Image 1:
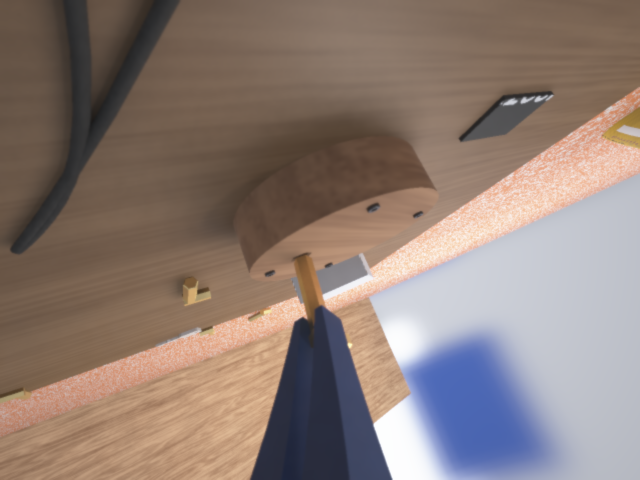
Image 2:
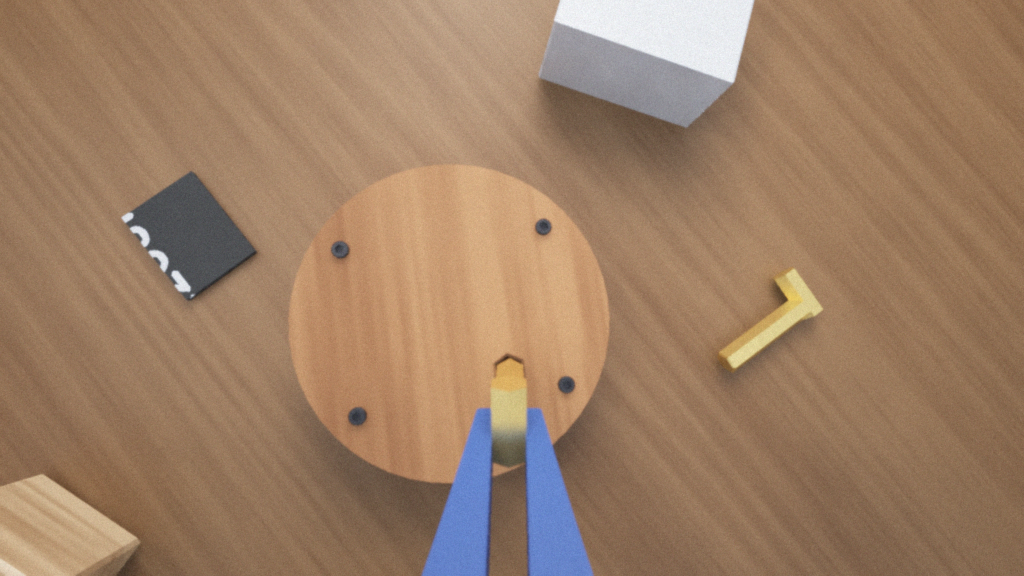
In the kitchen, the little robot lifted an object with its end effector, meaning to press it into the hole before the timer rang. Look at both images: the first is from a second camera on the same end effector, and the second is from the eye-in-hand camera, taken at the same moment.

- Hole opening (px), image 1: [301, 256]
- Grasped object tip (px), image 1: [302, 259]
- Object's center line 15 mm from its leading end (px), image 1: [310, 290]
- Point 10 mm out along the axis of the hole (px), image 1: [309, 278]
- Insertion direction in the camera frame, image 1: [-0.37, -0.89, 0.27]
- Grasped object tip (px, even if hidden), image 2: [510, 371]
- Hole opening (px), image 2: [509, 371]
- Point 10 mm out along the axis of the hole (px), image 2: [513, 372]
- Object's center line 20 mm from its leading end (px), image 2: [509, 405]
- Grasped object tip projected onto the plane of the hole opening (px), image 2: [509, 371]
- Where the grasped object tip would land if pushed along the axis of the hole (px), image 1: [301, 256]
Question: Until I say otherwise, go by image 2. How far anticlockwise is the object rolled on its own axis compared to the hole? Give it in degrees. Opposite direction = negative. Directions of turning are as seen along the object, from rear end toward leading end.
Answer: -6.8
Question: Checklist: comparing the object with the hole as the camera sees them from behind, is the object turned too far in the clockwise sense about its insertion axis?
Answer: Yes
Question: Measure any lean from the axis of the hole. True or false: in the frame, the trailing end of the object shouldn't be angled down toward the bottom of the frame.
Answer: True
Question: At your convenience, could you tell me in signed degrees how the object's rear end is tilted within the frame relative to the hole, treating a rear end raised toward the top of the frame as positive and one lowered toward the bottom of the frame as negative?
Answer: -20.3°
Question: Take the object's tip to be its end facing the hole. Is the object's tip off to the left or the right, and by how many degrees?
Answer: The right, 5.7°
